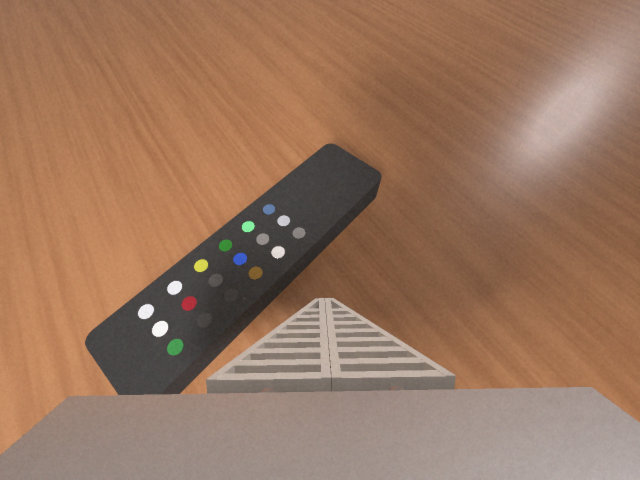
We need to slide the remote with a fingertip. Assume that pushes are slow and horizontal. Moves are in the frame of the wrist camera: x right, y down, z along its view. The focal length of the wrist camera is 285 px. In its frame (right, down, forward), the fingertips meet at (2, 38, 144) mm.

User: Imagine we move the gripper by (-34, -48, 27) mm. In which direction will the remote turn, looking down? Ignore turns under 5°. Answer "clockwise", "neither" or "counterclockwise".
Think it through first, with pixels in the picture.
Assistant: The push goes from (324, 314) to (267, 223).
In the picture, it goes mostly up.
The center of mass is at (260, 251).
The push's line passes right of the center of mass.
Pushing up, right of the center of mass, turns it counterclockwise.
Answer: counterclockwise

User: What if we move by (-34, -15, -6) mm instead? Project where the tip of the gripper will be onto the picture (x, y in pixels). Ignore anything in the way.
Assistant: (255, 286)

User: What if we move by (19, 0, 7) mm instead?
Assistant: (360, 310)

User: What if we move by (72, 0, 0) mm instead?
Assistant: (468, 314)
